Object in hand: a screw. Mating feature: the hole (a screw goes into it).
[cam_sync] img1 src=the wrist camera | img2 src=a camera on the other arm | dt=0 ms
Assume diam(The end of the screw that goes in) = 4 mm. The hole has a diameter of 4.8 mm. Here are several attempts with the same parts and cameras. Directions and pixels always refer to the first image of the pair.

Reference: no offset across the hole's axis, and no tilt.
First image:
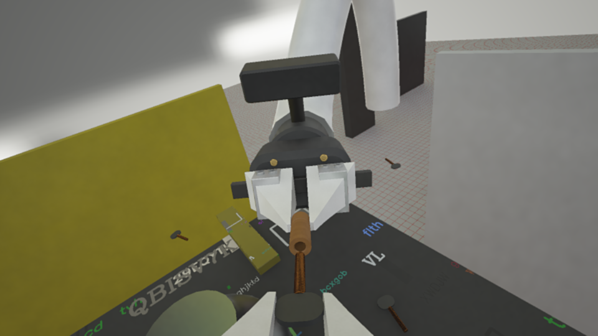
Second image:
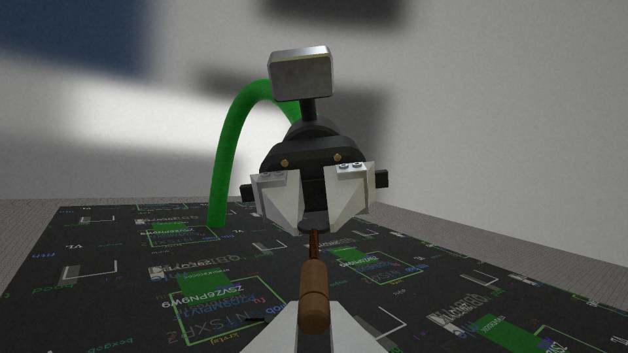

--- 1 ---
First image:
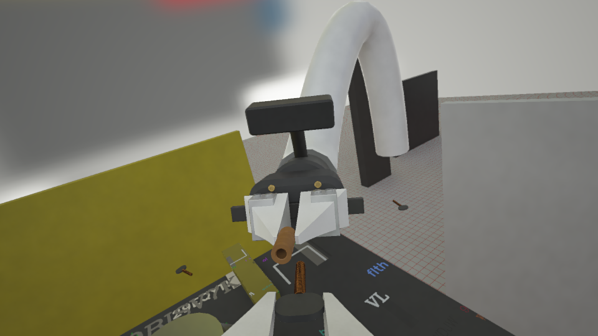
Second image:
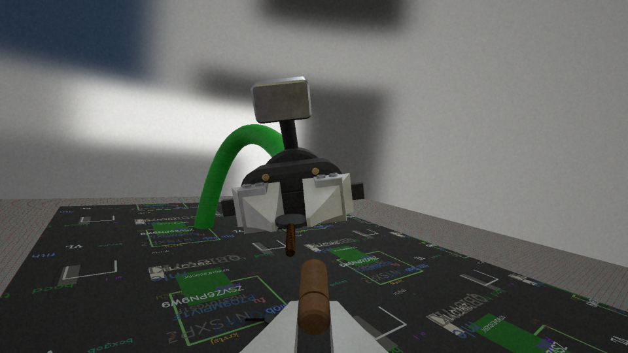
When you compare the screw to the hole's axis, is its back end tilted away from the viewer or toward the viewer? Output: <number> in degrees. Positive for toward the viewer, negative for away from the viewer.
+1
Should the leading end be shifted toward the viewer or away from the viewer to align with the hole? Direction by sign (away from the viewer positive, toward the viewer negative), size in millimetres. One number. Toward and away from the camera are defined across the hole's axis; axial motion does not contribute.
+3
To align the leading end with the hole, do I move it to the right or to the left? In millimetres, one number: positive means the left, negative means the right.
+9

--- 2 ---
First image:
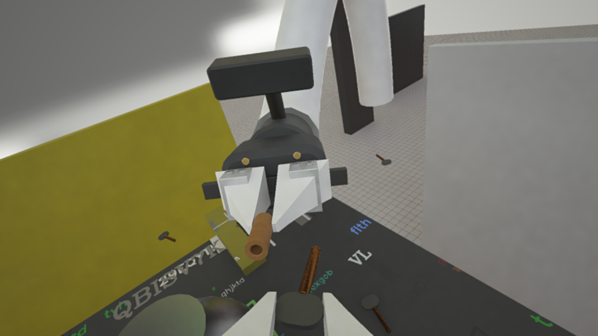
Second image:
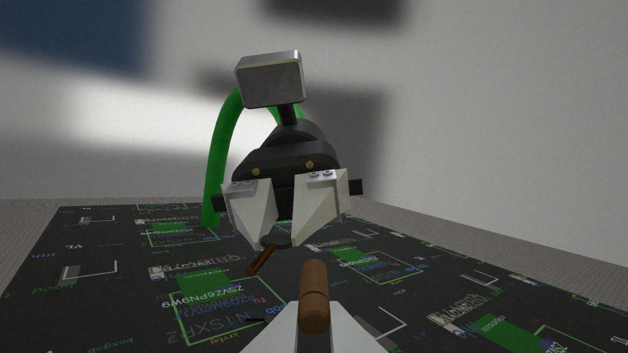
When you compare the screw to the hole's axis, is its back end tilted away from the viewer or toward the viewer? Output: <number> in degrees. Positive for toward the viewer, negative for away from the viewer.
-9
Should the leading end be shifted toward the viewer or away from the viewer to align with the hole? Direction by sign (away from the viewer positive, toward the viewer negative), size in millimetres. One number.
+3
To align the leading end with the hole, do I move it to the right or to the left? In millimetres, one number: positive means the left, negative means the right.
+24

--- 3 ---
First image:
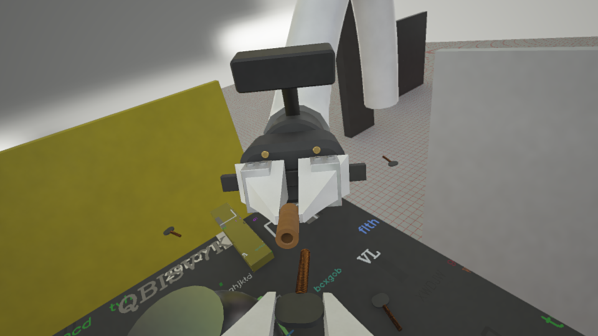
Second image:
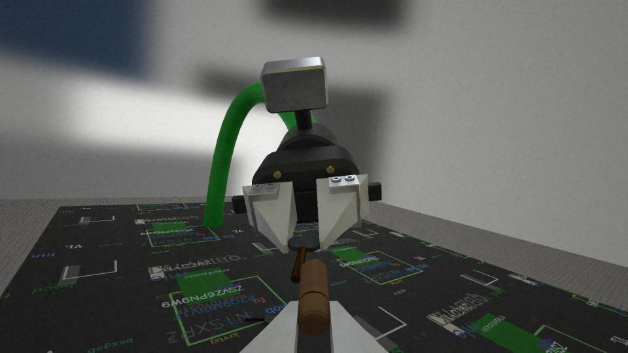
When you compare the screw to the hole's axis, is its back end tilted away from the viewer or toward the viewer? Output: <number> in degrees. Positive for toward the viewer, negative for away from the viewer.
-4
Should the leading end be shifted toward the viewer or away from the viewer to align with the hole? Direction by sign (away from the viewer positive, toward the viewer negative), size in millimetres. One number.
-5
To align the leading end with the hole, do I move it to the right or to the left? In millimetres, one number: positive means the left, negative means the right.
+8
